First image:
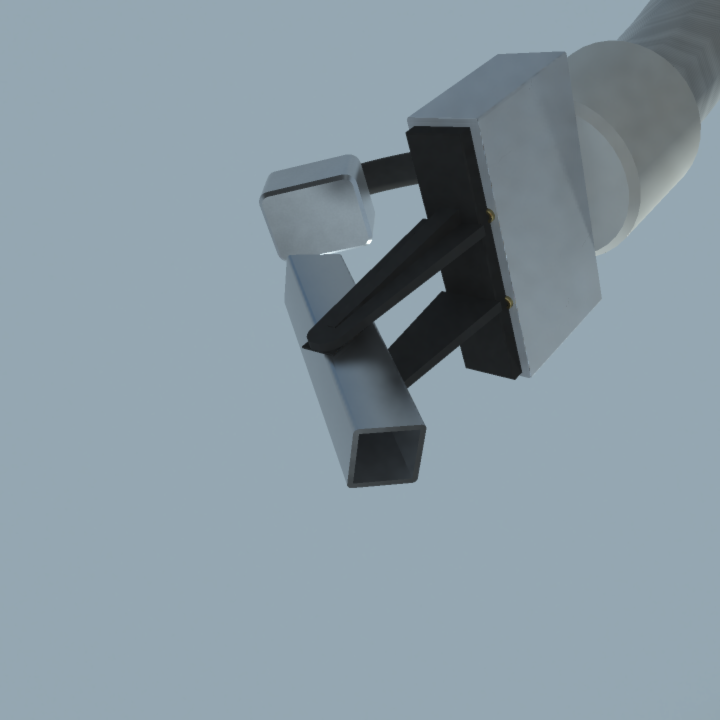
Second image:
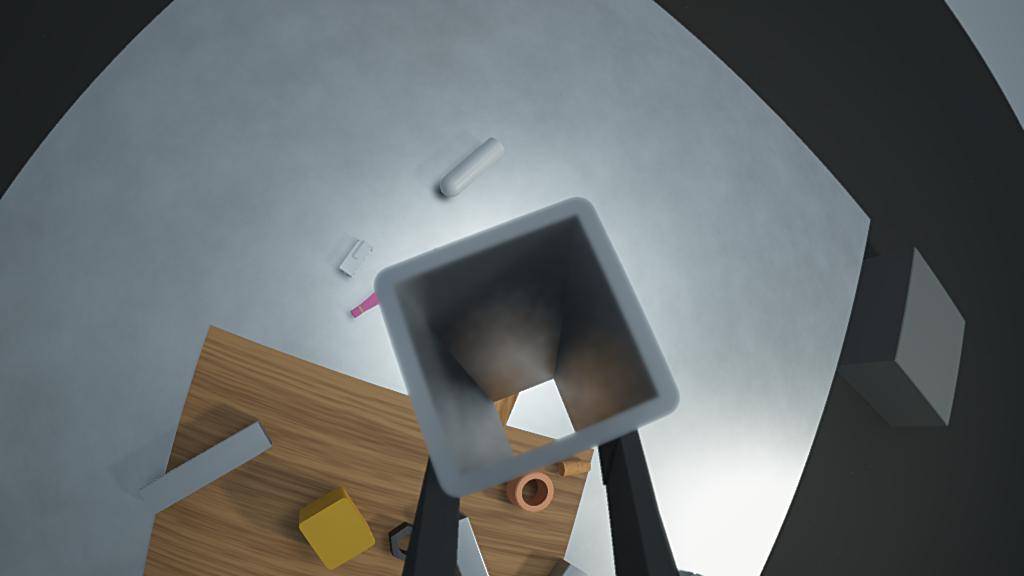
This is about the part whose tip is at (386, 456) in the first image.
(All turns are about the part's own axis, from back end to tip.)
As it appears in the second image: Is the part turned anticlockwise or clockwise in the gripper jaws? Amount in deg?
anticlockwise, 20.9°

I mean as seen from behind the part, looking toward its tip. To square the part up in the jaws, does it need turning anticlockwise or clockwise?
clockwise

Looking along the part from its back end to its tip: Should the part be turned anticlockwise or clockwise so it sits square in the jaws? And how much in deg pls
clockwise, 20.9°

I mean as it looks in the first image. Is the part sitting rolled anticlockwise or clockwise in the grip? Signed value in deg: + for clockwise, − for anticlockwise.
20.9
